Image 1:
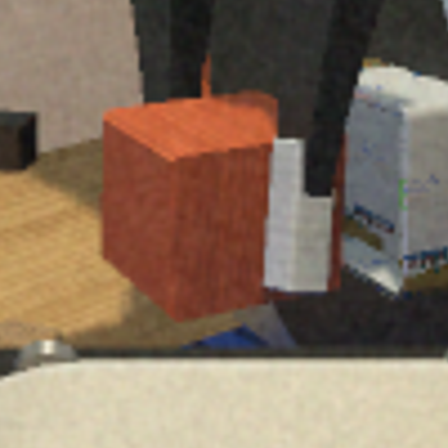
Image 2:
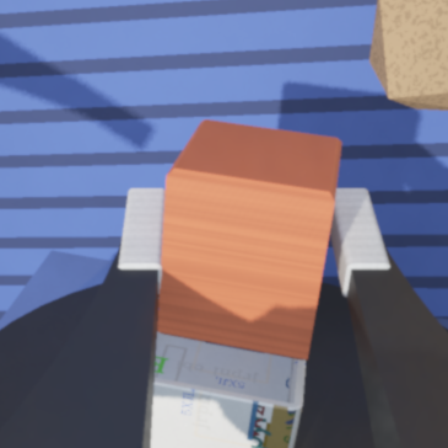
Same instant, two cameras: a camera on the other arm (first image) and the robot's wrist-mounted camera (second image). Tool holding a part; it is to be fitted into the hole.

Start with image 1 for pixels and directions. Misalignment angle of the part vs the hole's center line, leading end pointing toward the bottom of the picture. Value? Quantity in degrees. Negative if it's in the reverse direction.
0
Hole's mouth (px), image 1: (347, 179)
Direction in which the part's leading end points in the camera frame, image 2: [-0.07, 0.88, 0.46]
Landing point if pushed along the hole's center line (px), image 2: (238, 340)
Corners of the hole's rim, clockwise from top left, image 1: (302, 81), (399, 117), (396, 288), (301, 233)
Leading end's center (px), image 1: (302, 184)
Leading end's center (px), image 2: (242, 309)
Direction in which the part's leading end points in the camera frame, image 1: [0.90, -0.06, 0.44]
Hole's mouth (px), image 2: (221, 339)
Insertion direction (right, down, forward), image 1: [0.91, -0.07, 0.42]
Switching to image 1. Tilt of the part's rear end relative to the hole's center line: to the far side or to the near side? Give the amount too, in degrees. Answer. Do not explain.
Near side, 2°
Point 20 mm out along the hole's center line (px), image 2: (232, 262)
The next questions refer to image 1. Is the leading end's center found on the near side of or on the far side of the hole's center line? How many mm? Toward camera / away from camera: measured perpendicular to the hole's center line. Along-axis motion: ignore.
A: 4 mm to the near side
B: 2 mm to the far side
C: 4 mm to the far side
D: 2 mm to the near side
C
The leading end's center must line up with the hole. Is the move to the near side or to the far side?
Near side
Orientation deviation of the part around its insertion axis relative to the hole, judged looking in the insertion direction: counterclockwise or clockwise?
clockwise
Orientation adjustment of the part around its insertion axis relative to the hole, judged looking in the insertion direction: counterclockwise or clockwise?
counterclockwise
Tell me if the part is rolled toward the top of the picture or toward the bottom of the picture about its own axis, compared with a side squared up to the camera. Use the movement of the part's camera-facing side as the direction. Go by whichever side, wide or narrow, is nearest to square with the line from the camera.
Down
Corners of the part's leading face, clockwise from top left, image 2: (193, 266), (311, 287), (301, 359), (164, 334)
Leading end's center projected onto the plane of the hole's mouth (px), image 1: (337, 178)
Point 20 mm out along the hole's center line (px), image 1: (260, 194)
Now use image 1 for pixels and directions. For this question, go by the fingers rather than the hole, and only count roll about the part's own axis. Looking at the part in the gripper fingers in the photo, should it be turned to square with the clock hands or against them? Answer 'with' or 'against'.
against
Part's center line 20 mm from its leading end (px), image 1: (214, 198)
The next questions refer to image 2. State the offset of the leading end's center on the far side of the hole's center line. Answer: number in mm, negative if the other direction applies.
1
